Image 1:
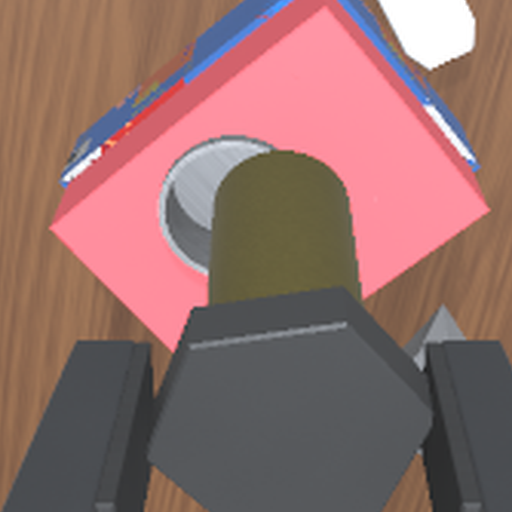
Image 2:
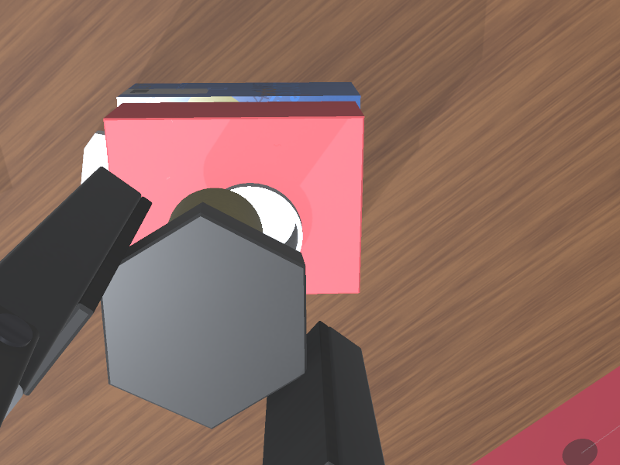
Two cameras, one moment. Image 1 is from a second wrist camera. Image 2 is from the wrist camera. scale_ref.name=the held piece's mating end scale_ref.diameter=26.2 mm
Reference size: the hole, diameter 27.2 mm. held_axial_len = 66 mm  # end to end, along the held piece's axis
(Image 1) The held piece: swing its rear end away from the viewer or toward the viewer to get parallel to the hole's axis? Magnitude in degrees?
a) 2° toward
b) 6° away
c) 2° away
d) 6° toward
d

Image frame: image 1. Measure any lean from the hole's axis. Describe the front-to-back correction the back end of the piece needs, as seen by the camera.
Leaning toward the camera

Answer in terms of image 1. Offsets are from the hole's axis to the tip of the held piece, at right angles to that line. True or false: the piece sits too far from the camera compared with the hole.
False

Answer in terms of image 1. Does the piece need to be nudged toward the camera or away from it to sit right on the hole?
Away from it

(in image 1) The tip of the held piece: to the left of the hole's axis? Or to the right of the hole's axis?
Right

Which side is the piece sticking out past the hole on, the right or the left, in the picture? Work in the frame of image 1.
right

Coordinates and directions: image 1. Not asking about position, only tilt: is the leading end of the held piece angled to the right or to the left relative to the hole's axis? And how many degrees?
Left, 1°
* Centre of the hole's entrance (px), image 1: (233, 212)
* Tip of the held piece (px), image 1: (281, 211)
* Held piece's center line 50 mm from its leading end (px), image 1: (286, 371)
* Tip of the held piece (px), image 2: (215, 234)
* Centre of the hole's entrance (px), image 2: (250, 236)
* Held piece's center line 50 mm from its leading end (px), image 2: (209, 296)
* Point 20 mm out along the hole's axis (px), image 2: (247, 263)
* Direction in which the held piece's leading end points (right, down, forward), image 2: [-0.11, -0.26, 0.96]
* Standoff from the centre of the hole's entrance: 7.3 mm
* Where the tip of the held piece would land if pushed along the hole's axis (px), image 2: (217, 225)
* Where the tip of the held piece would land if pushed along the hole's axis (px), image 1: (281, 197)

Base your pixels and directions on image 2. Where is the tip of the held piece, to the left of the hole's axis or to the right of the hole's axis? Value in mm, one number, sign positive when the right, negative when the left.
-9.8

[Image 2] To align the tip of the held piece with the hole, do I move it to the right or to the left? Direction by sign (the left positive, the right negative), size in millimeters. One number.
-9.8
